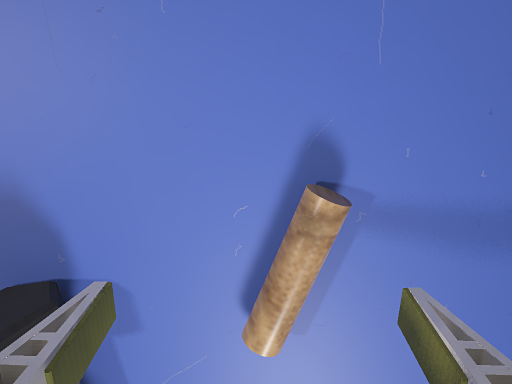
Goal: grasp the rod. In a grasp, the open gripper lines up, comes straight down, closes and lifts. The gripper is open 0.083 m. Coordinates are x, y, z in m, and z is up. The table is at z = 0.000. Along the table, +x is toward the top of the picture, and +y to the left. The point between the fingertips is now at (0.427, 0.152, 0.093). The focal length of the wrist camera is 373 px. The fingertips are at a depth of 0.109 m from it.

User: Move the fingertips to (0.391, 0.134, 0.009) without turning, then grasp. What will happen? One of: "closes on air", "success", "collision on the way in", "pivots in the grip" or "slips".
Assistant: success

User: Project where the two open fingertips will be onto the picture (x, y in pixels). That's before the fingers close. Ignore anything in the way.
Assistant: (214, 264) and (368, 267)

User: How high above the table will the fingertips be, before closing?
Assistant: 0.009 m

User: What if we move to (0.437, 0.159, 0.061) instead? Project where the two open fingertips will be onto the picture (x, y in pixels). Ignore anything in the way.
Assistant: (125, 224) and (353, 228)

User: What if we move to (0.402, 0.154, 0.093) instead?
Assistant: (119, 369) and (384, 375)

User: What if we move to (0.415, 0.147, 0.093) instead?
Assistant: (135, 335) and (410, 340)

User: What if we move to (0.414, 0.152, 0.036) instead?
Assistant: (165, 251) and (350, 254)

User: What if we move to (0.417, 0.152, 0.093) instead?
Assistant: (118, 328) and (395, 334)

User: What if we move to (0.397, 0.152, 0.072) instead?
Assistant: (145, 336) and (369, 341)

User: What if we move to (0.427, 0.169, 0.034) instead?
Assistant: (126, 220) and (314, 224)
